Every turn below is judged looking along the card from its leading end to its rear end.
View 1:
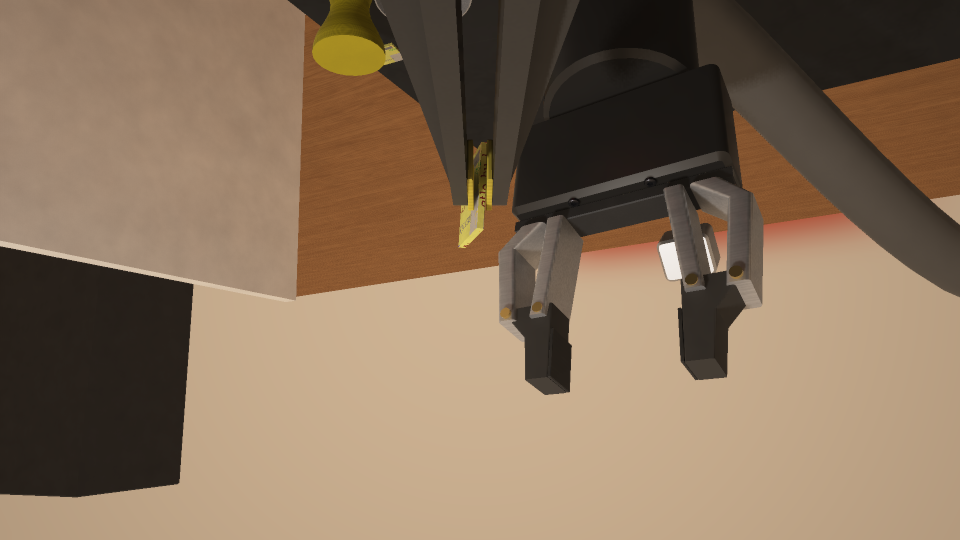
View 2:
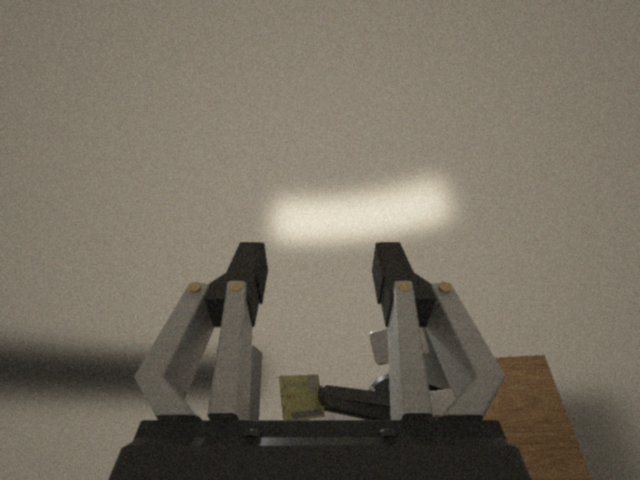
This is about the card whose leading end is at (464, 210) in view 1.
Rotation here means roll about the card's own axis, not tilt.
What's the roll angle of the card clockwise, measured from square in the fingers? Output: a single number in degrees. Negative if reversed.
-4
